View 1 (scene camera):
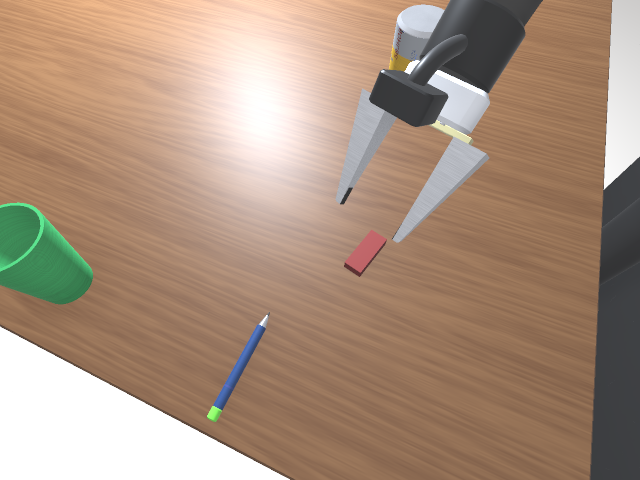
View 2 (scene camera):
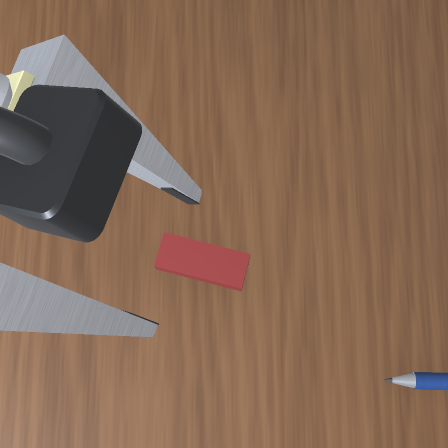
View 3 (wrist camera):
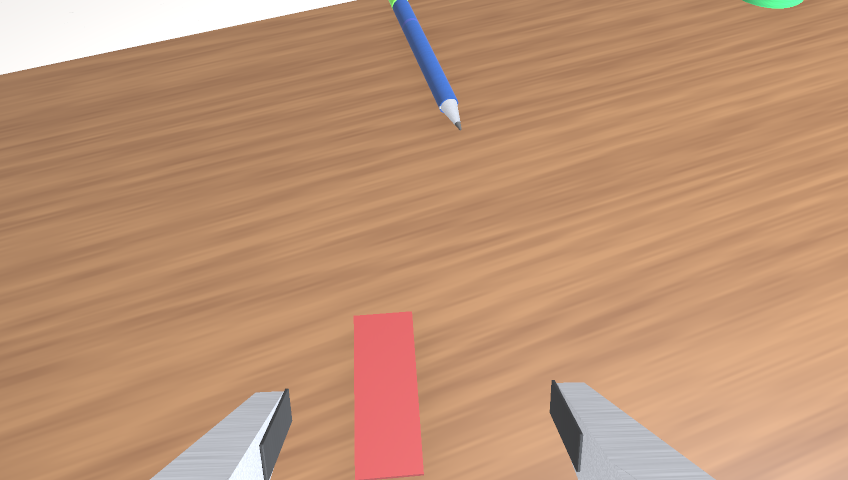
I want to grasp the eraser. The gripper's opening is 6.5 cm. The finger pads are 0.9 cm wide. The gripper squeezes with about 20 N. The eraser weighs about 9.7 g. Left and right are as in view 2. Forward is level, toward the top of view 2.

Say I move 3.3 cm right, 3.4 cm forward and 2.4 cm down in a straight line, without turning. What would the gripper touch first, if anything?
Nothing
